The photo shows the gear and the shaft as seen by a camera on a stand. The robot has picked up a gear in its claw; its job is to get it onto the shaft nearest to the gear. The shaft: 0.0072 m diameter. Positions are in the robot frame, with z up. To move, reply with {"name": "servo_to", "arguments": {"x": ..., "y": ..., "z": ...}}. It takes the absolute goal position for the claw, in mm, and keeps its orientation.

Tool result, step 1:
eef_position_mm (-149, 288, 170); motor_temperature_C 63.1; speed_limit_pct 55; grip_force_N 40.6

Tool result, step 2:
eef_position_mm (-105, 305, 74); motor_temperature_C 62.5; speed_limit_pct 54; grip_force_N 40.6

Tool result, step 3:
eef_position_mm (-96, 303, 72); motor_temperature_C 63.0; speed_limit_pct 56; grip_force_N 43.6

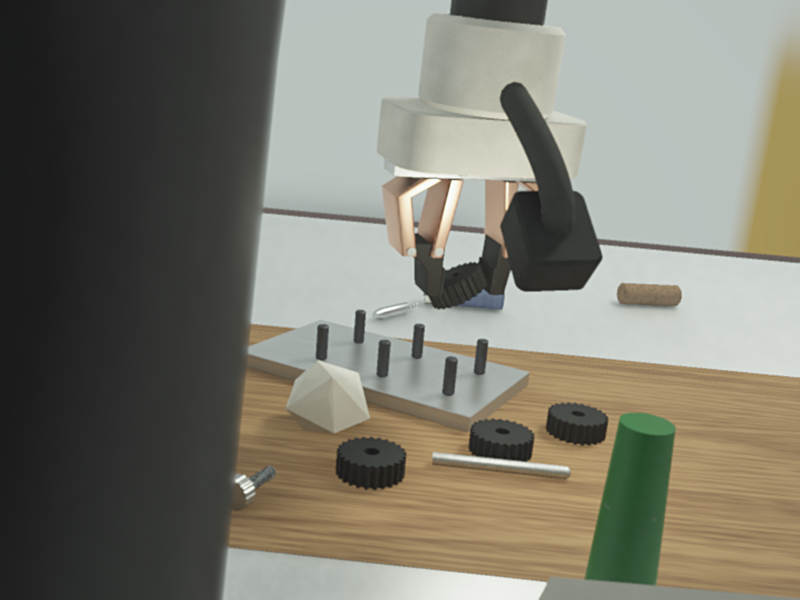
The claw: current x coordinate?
-96 mm
